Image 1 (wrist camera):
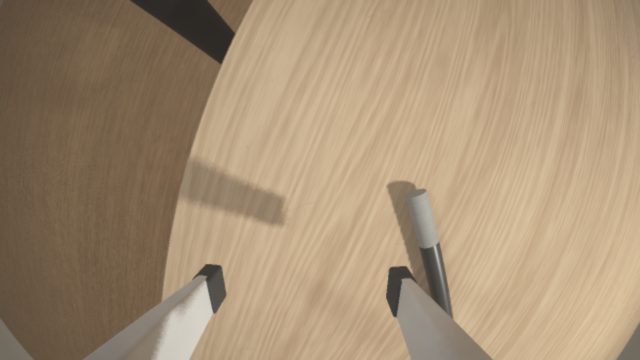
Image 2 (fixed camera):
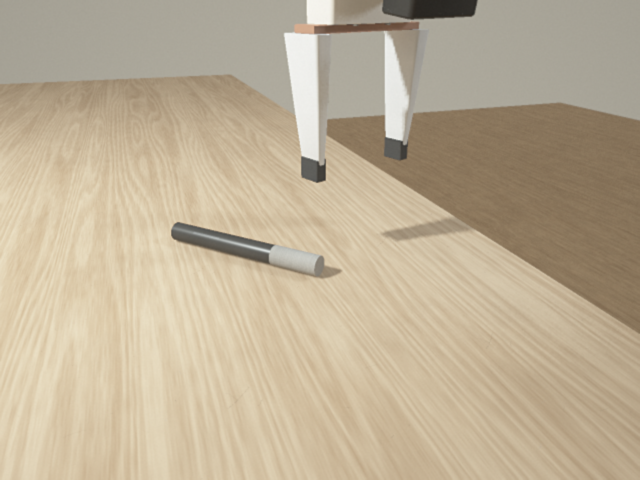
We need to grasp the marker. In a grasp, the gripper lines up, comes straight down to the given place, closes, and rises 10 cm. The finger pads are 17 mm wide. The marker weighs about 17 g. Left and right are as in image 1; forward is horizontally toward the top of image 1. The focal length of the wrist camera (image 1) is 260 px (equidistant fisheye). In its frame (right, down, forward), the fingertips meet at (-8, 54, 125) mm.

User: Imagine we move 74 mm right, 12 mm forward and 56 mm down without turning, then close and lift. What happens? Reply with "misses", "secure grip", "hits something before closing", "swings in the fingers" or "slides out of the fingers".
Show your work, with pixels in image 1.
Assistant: Open fingertips: (354, 229) and (462, 224)
Their height above the table: 6 mm
Way in: clear.
The fingers overlap it by 10 mm from their tips.
Width at the pads: 24 mm
Once gripped, the pads press on it head-on.
Weight: about 17 g
Center of mass: (435, 273), 42 mm horizontally from the middle of where it's gripped
The pads can hold that.
Answer: secure grip
